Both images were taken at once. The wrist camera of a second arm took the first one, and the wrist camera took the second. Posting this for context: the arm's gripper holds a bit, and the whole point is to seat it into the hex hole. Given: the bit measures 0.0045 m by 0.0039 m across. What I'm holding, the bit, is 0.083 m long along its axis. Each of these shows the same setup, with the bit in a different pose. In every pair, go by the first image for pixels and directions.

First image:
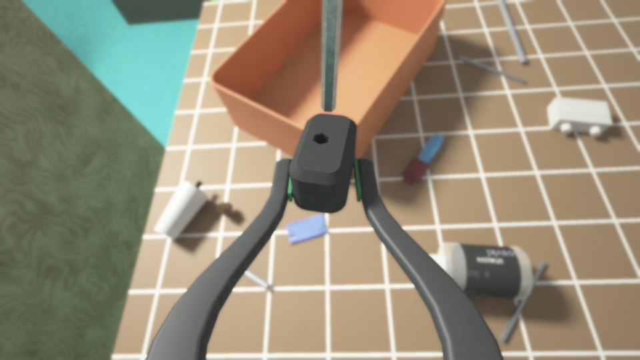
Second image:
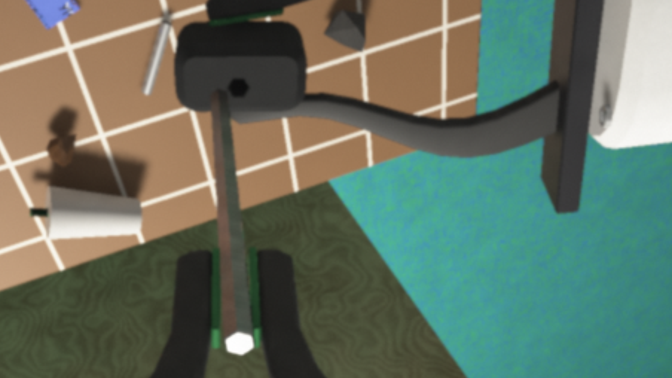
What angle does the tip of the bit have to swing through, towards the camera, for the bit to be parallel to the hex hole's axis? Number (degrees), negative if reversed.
+3

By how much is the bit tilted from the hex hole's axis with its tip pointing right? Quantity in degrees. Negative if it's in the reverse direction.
-2

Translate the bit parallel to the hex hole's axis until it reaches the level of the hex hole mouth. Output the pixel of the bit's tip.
[328, 129]

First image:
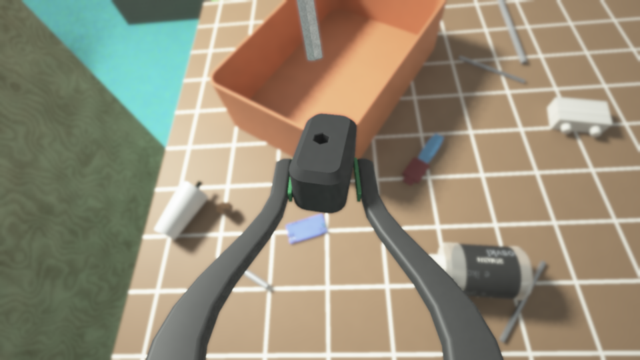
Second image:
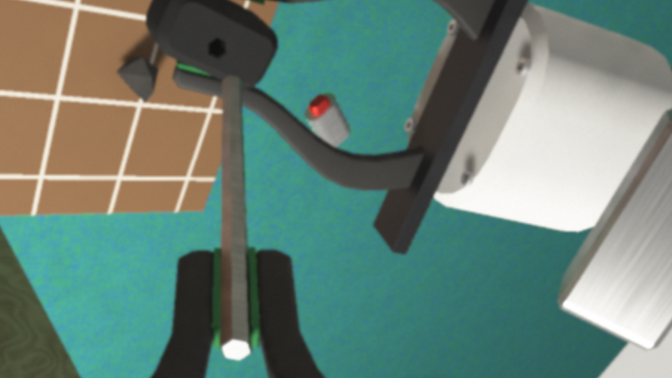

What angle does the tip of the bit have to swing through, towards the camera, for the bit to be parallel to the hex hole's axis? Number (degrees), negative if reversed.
-15

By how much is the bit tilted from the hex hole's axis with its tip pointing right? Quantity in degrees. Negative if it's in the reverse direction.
+7

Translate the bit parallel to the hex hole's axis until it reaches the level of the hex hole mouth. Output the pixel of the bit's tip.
[318, 130]

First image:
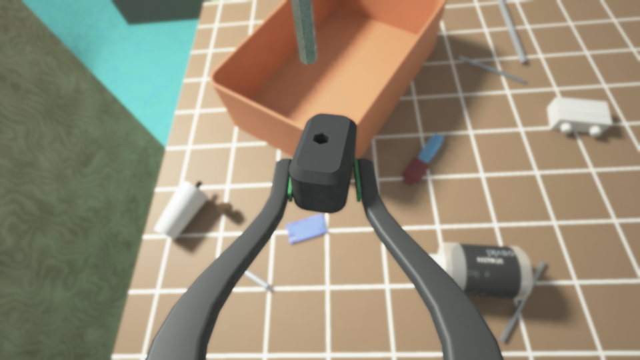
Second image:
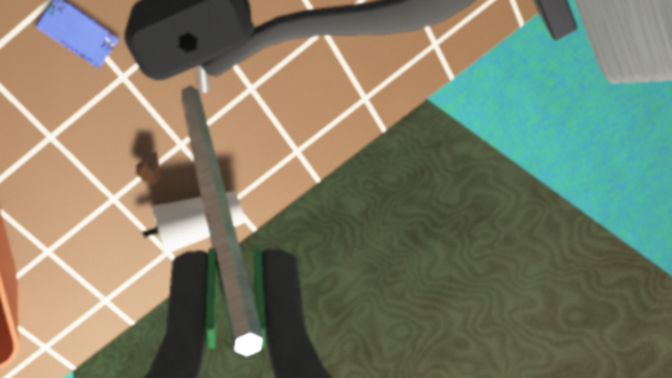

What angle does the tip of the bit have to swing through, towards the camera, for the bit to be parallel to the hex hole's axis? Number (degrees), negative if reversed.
+7

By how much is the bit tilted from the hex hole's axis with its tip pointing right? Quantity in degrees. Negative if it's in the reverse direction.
+3

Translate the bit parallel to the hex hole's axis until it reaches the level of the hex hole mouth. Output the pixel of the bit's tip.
[314, 138]

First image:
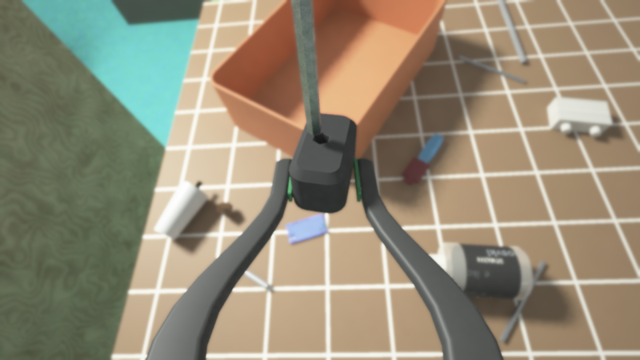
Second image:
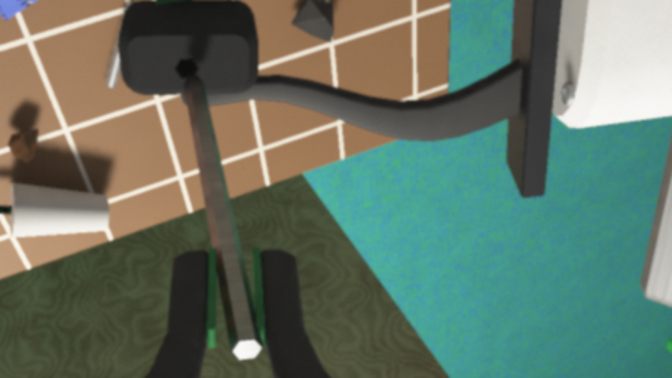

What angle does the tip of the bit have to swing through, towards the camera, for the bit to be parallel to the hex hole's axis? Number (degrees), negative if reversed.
+5

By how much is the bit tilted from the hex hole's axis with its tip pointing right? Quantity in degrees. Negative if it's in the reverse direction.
+1

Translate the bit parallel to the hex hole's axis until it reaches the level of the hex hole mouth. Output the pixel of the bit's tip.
[315, 140]
